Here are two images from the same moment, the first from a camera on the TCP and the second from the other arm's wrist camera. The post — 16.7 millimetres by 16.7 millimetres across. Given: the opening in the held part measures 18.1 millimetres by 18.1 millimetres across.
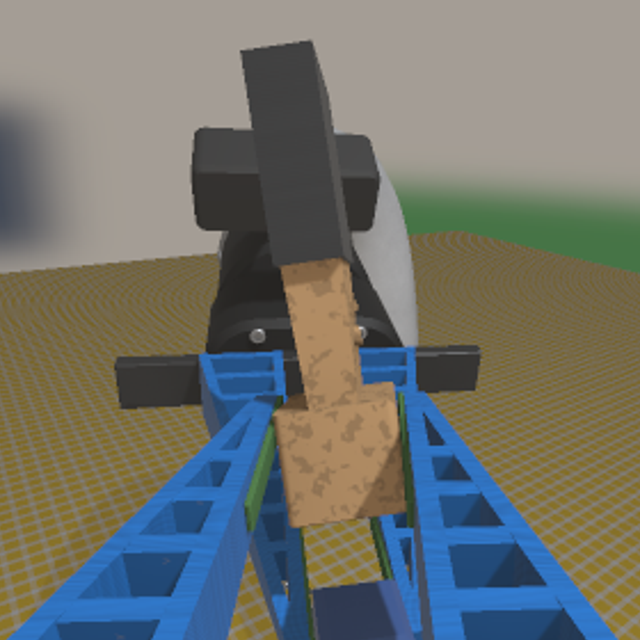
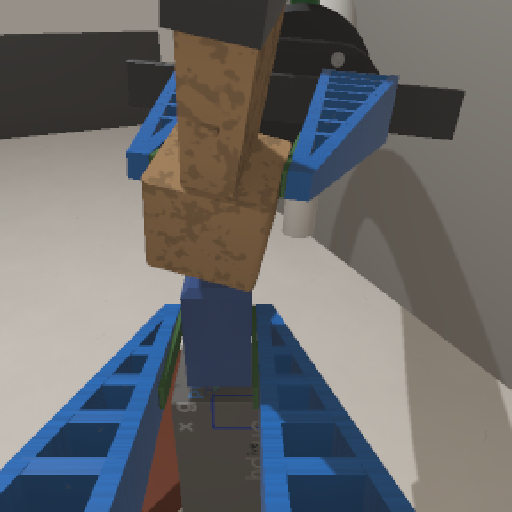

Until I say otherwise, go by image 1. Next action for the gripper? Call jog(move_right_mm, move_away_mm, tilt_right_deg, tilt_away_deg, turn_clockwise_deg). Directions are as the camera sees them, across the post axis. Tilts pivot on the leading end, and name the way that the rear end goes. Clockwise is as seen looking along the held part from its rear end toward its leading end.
jog(2.7, -12.2, 11, -17, -12)

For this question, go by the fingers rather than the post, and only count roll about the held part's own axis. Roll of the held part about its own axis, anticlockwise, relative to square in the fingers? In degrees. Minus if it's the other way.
-1

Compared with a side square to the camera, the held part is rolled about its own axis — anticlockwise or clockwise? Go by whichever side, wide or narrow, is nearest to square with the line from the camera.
Clockwise
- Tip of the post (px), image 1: (362,609)
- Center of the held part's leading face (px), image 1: (353,499)
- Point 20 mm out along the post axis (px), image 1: (367,519)
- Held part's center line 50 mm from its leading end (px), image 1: (314,243)
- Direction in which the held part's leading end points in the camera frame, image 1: [0.14, 0.99, 0.05]
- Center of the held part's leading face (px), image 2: (213,241)
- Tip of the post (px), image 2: (217,273)
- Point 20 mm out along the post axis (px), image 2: (215,196)
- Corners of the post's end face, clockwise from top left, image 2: (194,260), (244,260), (244,287), (188,287)
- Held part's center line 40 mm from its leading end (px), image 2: (233,44)
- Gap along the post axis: 15 mm
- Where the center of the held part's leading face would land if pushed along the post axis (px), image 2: (215,301)
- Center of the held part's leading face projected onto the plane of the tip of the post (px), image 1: (350,561)
